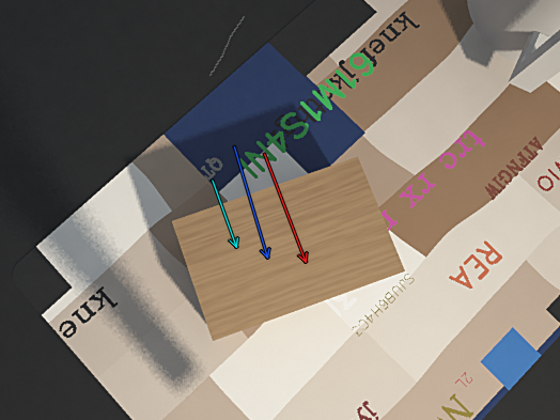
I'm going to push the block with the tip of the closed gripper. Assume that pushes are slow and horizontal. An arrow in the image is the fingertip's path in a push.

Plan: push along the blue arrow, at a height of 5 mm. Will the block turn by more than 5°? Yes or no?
Yes
